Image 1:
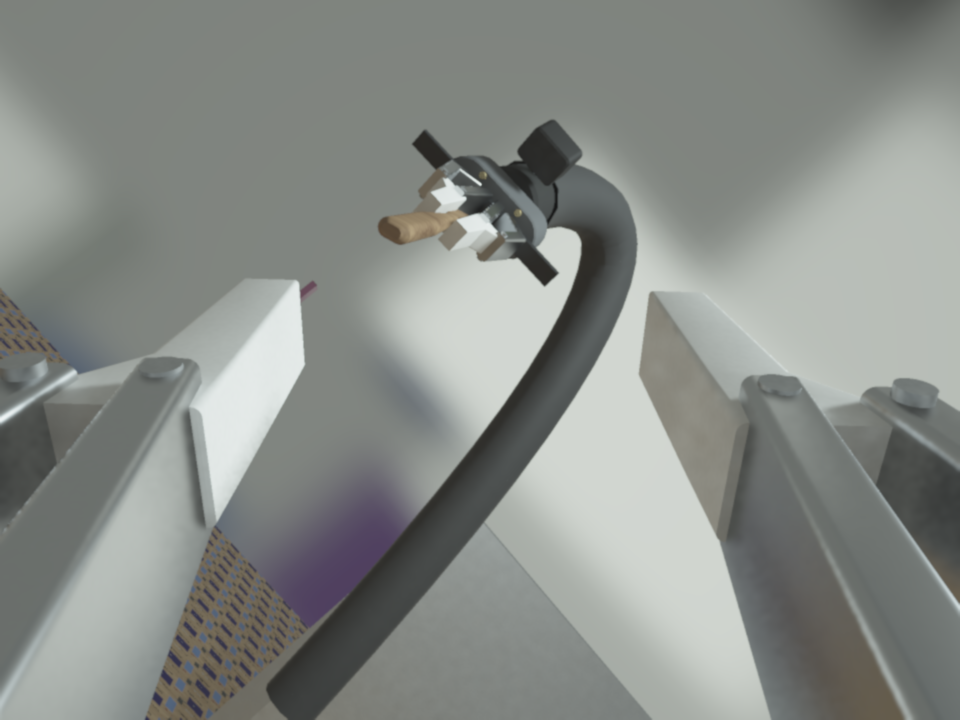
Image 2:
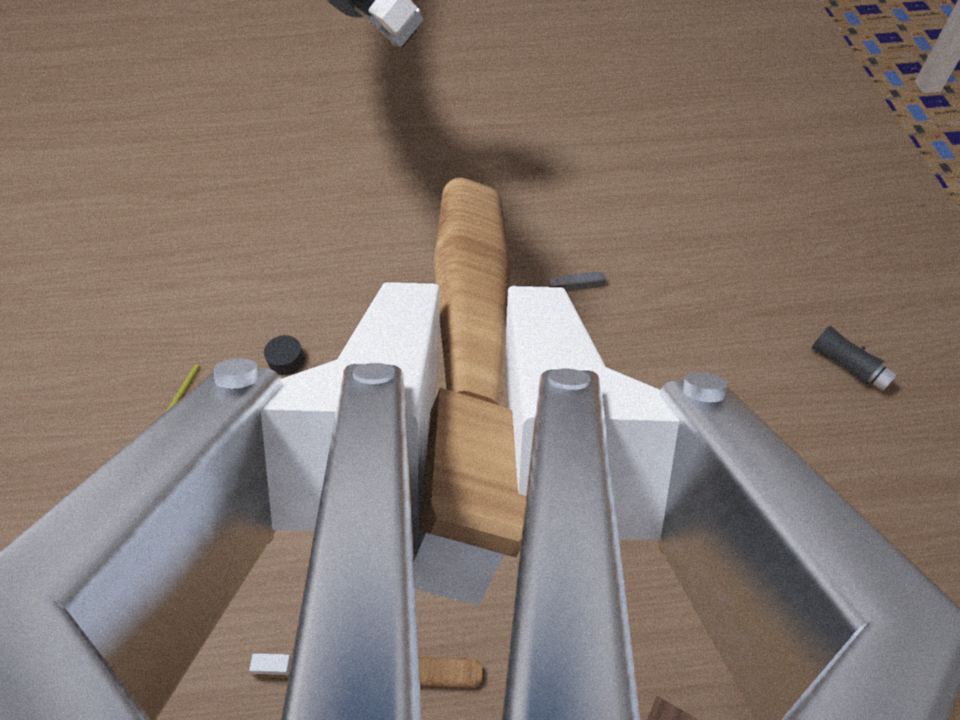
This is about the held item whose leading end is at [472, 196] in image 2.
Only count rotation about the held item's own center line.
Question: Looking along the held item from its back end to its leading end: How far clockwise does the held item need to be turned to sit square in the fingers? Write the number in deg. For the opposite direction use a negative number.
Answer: -19
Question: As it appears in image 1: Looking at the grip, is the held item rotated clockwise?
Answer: no
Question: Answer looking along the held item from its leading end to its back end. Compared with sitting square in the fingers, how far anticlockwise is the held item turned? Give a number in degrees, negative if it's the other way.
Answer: 19
